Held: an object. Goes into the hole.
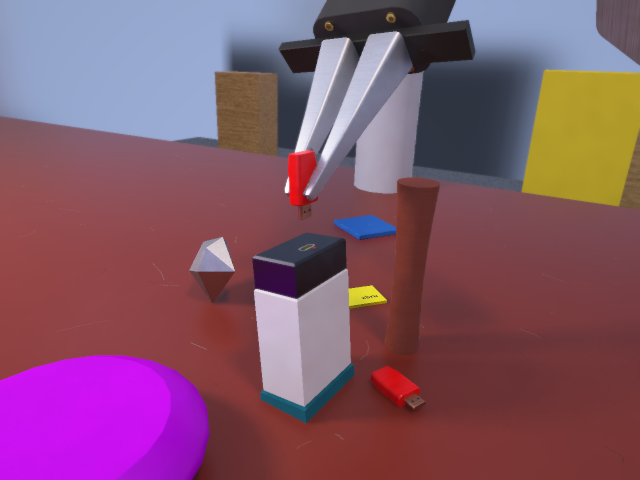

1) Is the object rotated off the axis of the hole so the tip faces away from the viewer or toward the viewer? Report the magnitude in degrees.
0°

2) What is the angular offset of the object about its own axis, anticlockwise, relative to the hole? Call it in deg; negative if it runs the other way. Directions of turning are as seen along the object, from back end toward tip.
0

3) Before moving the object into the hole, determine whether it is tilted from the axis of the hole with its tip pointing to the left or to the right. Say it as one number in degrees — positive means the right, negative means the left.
0

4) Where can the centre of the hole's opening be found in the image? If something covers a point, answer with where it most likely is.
(306, 247)

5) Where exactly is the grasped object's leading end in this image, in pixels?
(305, 217)

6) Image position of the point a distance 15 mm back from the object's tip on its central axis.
(303, 184)

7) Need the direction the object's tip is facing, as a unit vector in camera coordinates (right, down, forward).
[0.04, 0.95, 0.31]

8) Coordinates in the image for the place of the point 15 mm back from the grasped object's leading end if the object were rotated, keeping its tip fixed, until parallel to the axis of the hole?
(303, 184)

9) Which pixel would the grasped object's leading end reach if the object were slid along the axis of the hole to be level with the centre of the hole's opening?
(306, 247)
